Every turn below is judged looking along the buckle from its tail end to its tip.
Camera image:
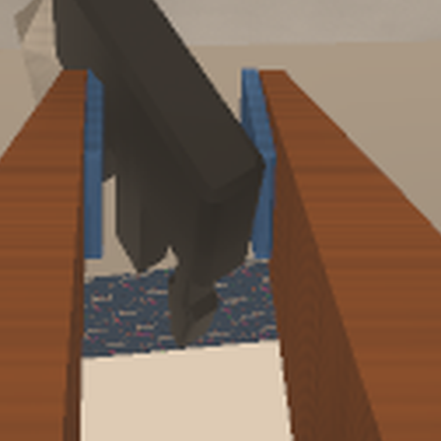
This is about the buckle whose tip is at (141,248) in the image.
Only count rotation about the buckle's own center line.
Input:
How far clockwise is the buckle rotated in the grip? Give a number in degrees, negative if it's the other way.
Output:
-30.1

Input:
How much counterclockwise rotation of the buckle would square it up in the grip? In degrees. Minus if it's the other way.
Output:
-30.1
